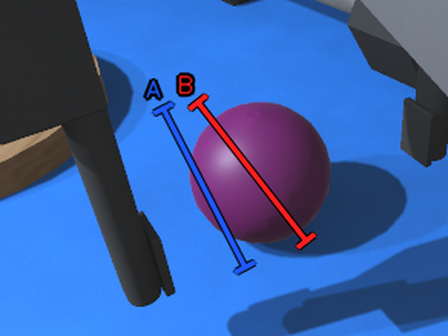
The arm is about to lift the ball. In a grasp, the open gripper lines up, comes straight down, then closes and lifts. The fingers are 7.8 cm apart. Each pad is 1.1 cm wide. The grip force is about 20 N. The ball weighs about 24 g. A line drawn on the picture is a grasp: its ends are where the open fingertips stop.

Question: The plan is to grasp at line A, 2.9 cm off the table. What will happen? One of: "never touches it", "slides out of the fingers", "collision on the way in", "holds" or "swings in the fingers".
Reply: slides out of the fingers
